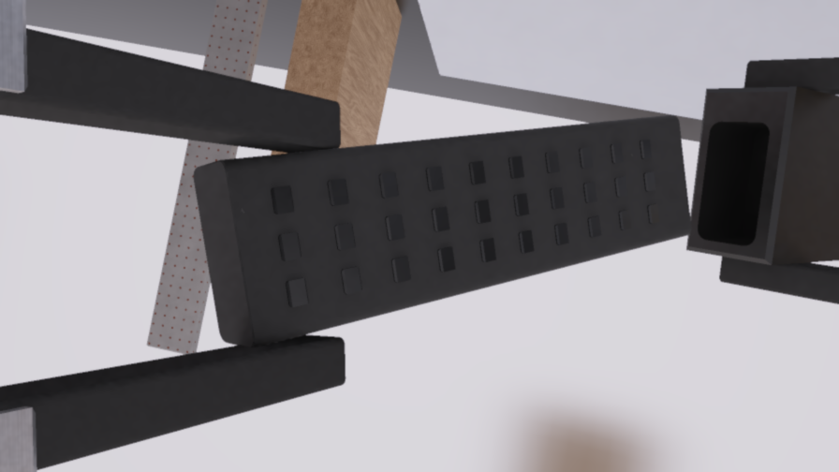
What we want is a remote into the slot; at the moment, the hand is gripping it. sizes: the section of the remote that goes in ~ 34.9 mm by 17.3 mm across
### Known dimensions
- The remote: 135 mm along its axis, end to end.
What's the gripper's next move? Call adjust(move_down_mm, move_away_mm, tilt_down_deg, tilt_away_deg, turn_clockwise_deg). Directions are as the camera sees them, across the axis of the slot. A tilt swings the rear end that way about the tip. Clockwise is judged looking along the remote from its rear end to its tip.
adjust(0.3, -7.6, -8, 0, 10)
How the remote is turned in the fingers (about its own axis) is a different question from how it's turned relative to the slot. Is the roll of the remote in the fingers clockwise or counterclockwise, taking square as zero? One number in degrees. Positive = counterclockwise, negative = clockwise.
+1
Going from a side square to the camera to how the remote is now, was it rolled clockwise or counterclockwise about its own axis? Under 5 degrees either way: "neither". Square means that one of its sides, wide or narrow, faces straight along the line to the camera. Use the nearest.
neither
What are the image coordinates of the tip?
(660, 177)
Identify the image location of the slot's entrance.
(732, 183)
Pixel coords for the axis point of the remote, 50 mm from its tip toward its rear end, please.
(539, 199)
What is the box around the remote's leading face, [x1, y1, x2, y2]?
[628, 113, 693, 237]
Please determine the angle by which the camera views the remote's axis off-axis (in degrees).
36 degrees
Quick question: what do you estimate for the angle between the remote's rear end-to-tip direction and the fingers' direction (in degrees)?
23 degrees
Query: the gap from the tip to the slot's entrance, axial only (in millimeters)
26 mm
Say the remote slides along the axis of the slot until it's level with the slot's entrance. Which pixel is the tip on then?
(709, 180)
